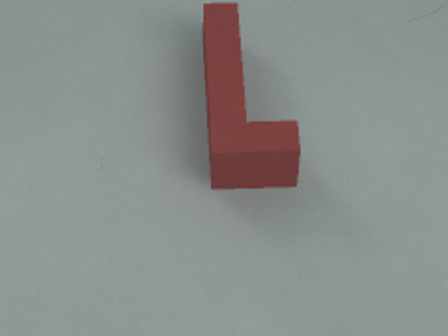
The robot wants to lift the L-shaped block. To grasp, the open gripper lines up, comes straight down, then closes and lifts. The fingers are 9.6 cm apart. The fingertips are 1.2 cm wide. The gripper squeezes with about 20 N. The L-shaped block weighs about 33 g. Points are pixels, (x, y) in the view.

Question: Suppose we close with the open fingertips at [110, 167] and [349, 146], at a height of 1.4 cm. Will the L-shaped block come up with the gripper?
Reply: Yes
